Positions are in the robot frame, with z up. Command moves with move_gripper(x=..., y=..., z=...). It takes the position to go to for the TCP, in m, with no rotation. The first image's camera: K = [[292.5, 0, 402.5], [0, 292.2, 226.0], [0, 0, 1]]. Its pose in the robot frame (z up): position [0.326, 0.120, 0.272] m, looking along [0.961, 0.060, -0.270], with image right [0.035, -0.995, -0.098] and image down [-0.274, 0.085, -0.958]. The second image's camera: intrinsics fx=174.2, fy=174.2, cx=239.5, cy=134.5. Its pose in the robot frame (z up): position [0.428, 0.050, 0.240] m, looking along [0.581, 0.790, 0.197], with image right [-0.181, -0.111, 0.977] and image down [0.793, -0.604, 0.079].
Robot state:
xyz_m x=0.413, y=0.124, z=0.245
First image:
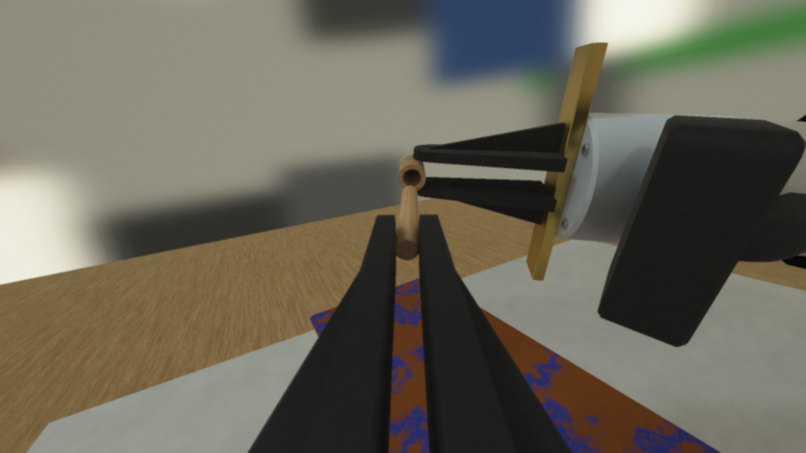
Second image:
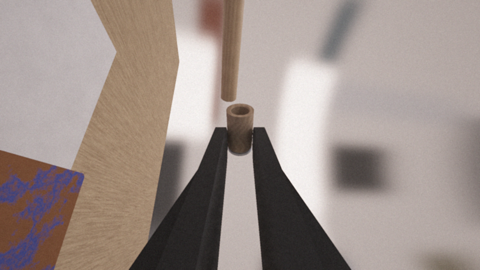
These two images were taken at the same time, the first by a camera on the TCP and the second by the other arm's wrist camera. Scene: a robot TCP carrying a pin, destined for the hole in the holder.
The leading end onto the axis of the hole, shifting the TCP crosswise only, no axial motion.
move_gripper(x=0.412, y=0.122, z=0.250)
